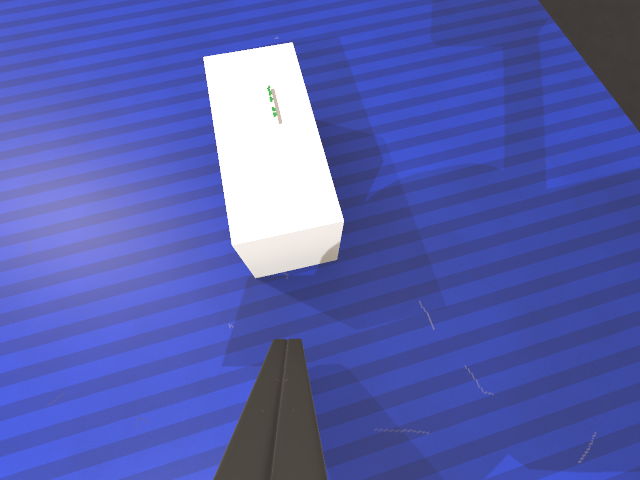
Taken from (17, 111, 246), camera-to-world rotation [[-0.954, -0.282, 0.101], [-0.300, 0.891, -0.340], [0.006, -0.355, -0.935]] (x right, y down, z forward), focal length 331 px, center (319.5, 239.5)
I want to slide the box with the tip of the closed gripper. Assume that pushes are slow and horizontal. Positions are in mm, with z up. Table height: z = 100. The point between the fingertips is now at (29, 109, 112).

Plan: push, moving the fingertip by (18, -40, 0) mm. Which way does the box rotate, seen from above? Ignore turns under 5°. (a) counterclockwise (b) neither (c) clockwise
b

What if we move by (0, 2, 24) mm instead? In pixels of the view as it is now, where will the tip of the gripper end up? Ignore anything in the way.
(280, 353)

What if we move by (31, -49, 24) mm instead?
(248, 189)

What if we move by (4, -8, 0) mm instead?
(286, 327)

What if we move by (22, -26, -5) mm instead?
(261, 274)
